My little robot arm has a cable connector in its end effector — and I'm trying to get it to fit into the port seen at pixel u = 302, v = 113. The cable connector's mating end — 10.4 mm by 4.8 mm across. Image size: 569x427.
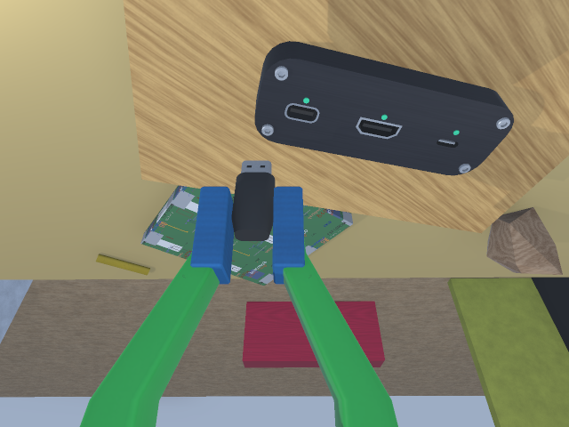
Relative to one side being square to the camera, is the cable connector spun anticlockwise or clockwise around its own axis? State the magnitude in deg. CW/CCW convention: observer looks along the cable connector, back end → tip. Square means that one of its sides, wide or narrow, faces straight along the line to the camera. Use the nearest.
Anticlockwise, 7°

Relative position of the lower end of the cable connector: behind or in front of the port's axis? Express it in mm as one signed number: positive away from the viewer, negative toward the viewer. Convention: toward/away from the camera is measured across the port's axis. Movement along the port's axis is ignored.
13

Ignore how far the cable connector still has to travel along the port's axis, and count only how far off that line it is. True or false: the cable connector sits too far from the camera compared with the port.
True

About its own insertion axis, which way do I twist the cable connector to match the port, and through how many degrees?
Clockwise, through 13 degrees.
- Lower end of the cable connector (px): [256, 165]
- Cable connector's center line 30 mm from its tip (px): [251, 233]
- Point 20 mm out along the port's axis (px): [304, 150]
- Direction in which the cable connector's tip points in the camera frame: [0.00, -0.77, 0.64]
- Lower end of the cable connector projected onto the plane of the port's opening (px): [258, 141]
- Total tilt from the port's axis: 0°
